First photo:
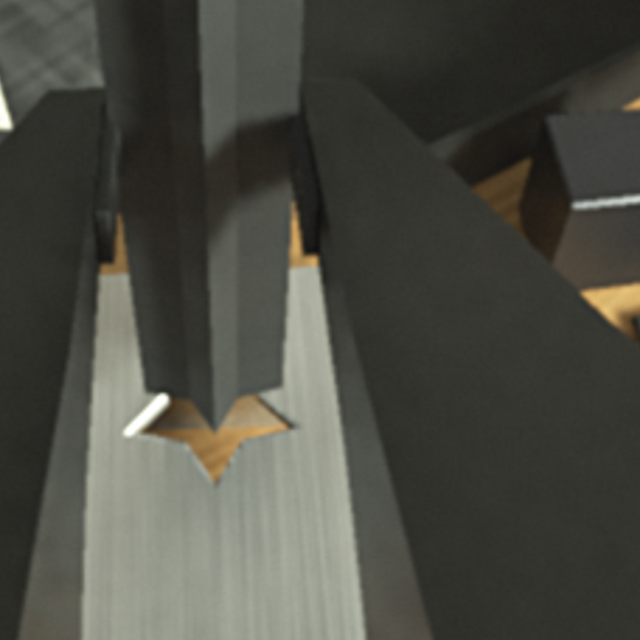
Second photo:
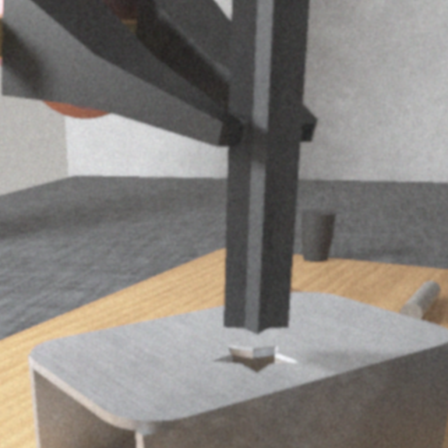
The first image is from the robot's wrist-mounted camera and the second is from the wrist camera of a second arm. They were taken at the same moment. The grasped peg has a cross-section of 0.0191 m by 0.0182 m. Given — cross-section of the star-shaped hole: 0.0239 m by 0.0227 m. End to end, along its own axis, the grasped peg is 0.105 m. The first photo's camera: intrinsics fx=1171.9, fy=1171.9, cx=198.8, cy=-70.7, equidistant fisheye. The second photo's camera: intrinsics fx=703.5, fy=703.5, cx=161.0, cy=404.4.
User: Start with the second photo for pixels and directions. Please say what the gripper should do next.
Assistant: It's lined up and straight, so slide it straight in.
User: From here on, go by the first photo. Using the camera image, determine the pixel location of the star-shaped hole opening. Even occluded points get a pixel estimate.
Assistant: (212, 405)
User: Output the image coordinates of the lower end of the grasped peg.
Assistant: (212, 372)
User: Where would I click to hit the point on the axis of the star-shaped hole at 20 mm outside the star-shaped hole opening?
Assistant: (209, 338)
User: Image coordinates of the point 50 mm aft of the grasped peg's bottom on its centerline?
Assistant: (204, 146)
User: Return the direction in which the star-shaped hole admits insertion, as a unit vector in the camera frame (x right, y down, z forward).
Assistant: [0.03, 0.77, 0.64]
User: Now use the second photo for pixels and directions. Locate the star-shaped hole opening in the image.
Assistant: (254, 356)
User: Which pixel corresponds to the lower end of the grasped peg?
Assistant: (255, 324)
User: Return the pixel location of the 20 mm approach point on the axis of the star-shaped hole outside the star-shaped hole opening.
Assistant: (257, 292)
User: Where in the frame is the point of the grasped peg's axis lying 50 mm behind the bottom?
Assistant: (263, 145)
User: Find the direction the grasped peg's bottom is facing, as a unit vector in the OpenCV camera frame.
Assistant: [0.01, 0.92, 0.40]
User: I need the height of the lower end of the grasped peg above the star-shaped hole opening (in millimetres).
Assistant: 10 mm
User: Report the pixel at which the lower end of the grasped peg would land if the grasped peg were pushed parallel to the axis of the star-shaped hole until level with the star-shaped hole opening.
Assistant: (253, 357)
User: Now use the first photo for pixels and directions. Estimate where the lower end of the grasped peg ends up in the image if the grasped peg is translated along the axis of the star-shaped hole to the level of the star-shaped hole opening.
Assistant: (214, 405)
